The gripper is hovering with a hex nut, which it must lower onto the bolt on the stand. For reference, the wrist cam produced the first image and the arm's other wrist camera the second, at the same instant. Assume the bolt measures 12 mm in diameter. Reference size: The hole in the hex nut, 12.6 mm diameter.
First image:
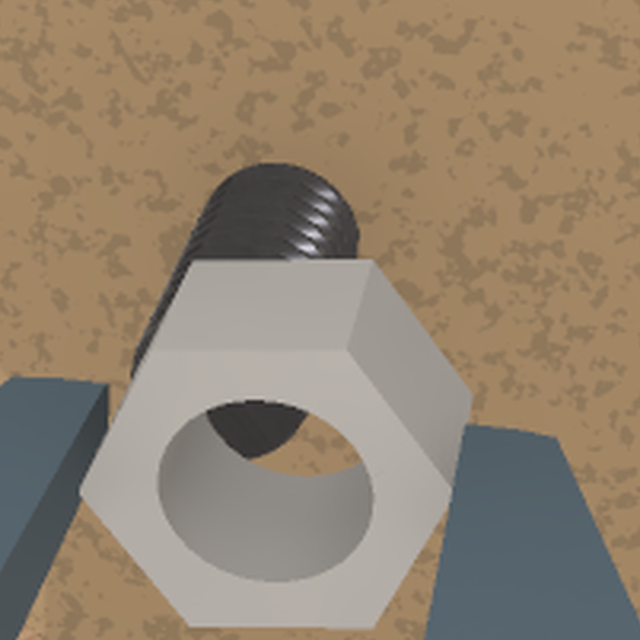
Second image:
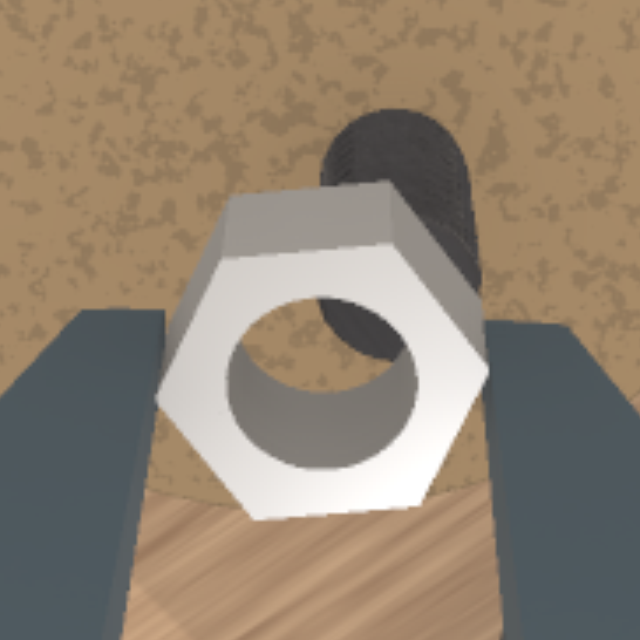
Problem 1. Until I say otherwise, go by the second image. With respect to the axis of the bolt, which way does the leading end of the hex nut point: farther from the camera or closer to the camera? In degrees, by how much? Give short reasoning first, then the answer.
If it were straight, the hex nut would be seen about 27° from end-on
It's seen about 27° from end-on
Its back end leans 27 - 27 = 0°
So: 0 degrees
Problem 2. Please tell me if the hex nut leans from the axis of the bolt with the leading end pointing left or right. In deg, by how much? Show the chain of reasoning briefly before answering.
Leading end at (323, 312)
10 mm back along its center line: (321, 383)
If it were straight, that would be at (321, 383)
The difference has a component of 0.1 px right
At about 15.19 px/mm, that's 0.1 / 15.19 = 0.0 mm
Its back end leans asin(0.0 / 10) = 0° that way
So: 0 degrees
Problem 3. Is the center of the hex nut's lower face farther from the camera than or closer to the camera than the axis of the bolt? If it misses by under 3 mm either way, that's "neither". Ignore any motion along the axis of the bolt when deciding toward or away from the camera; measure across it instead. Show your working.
The second image: leading end at (323, 312), bolt at (399, 291)
The first image: leading end at (298, 392), bolt at (218, 389)
Let g be the gap along the axis, d the offset away from the second image's camera, and s the offset to the right in the second image
s ≈ -5.3 mm
In the second image it looks 1.2 mm out along the axis: 0.45 g + 0.89 d + 0.03 s = 1.2
In the first image it looks -1.5 mm out along the axis: 0.59 g - 0.76 d + 0.26 s = -1.5
Solving: g = 1.1 mm, d = 1.0 mm
So: neither
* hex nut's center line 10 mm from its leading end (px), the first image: (266, 491)
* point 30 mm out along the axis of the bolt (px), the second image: (410, 532)
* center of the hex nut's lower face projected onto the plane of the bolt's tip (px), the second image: (324, 304)
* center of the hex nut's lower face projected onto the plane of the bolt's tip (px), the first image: (301, 382)
